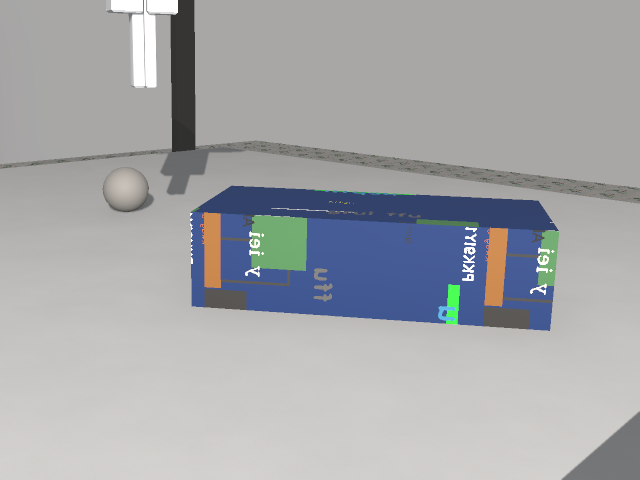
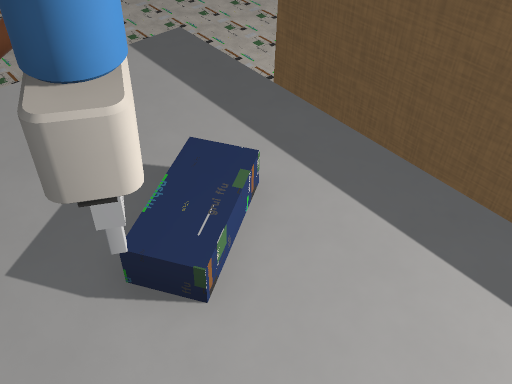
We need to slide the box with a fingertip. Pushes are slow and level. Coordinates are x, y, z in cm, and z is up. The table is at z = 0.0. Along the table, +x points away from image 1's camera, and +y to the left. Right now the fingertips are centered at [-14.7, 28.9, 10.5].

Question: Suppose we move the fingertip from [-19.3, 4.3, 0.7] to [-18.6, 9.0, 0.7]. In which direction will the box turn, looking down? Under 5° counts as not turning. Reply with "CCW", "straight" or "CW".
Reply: straight
